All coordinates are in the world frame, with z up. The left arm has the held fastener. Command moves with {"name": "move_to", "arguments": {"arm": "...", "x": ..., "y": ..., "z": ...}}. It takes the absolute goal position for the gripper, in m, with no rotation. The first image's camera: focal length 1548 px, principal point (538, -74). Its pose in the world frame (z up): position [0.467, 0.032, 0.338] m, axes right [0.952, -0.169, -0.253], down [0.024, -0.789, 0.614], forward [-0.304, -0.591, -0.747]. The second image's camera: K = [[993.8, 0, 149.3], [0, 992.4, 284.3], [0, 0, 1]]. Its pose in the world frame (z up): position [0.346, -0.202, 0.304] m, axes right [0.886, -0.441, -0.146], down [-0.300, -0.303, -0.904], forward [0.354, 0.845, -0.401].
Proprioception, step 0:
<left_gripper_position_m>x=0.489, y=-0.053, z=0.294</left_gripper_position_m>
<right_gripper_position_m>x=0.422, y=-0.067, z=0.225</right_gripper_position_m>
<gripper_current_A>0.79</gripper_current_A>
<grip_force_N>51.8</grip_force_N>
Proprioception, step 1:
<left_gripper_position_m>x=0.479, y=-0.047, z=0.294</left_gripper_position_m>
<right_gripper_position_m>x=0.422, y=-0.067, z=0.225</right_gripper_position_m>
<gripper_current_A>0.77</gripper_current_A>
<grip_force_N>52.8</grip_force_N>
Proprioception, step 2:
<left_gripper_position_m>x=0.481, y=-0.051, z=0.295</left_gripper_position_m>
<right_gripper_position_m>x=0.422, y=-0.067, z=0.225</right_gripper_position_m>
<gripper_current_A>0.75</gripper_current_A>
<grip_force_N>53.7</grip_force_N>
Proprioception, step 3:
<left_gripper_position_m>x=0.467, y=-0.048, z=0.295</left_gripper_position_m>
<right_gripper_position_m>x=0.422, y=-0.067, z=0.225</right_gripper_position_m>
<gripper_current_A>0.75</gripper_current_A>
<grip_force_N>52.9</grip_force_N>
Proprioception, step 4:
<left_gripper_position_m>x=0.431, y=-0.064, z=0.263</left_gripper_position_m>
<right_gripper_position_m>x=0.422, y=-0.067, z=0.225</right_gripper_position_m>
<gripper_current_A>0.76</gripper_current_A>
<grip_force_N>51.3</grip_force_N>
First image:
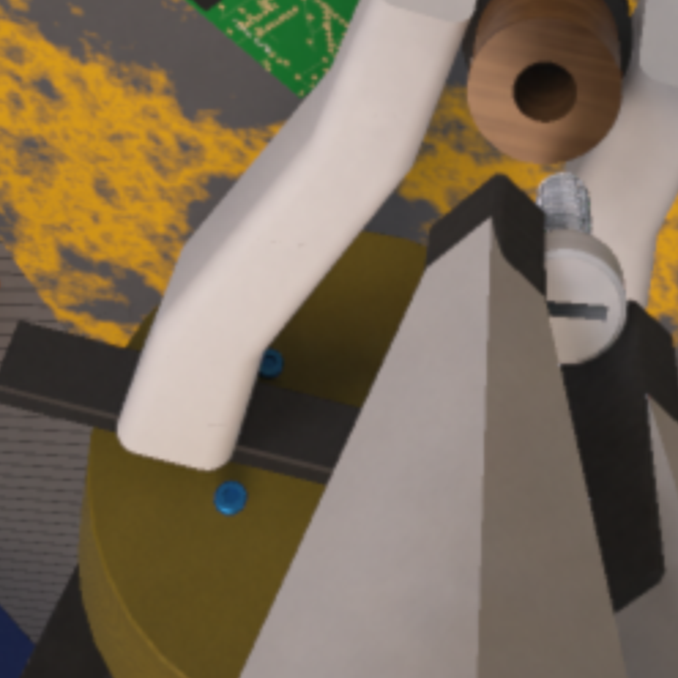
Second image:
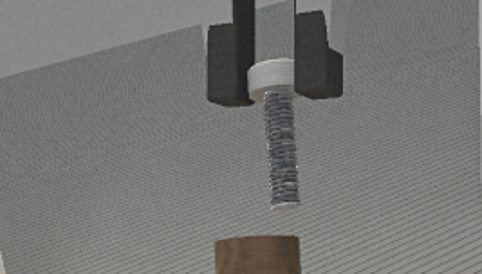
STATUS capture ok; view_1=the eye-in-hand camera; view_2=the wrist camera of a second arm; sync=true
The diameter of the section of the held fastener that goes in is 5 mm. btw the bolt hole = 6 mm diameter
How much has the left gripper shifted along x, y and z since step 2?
x=-0.050, y=-0.013, z=-0.032

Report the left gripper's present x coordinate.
0.431 m

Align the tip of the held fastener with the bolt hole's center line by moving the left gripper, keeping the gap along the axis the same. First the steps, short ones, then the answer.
Now at x=0.431, y=-0.064, z=0.263
Move by x=-0.001, y=0.008, z=-0.003
x: 0.431 - 0.001 = 0.430
y: -0.064 + 0.008 = -0.056
z: 0.263 - 0.003 = 0.260
Answer: {"name": "move_to", "arguments": {"arm": "left", "x": 0.430, "y": -0.056, "z": 0.260}}
